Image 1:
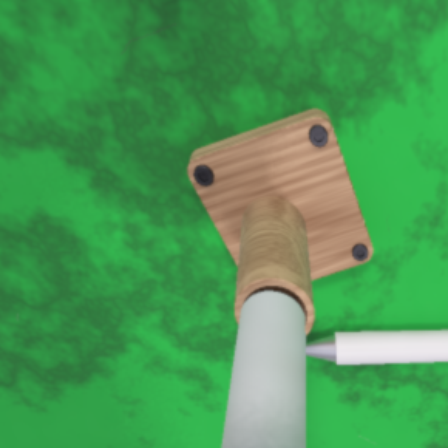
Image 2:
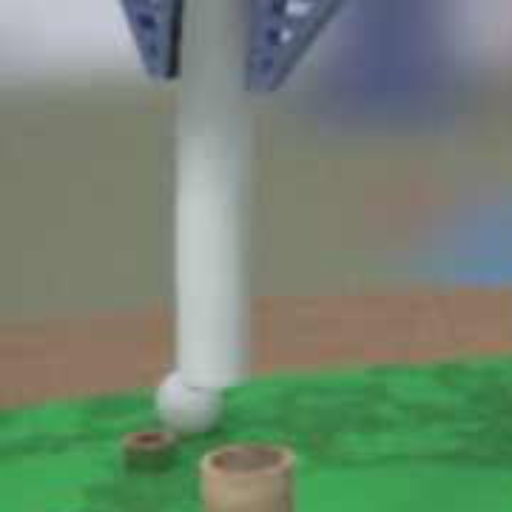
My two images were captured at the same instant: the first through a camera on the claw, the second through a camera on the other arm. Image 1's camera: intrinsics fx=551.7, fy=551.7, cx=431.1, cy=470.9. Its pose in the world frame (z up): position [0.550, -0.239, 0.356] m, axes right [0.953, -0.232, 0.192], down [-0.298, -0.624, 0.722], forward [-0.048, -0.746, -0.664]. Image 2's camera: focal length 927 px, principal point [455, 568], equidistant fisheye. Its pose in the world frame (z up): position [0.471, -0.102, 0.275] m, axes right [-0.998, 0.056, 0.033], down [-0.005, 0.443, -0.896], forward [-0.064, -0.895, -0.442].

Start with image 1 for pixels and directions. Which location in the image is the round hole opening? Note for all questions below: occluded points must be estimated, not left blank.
[275, 314]

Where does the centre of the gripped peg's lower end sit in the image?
[273, 317]

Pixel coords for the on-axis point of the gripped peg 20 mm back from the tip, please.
[270, 361]

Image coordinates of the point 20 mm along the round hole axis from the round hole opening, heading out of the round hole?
[275, 351]

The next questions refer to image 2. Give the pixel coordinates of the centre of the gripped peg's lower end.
[213, 383]

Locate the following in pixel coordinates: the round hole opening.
[247, 459]

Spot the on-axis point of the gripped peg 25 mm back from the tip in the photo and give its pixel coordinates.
[213, 279]

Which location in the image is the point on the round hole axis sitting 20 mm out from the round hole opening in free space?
[243, 384]

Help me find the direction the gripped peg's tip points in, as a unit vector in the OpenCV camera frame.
[-0.07, 0.89, 0.45]

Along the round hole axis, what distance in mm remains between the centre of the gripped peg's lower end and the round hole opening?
23.6 mm

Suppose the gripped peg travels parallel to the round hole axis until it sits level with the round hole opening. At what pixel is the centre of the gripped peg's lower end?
[219, 475]

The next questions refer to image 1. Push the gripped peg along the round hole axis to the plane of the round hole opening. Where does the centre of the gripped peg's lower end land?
[273, 275]

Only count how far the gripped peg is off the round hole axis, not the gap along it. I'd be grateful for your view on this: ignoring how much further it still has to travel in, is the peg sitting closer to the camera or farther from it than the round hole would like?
closer

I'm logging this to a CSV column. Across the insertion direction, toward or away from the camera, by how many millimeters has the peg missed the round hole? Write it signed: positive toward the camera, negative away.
13.3

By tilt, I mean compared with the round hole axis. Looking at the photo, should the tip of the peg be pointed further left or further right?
It should be pointed further left.

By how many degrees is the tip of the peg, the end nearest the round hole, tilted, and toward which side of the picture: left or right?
2° to the right
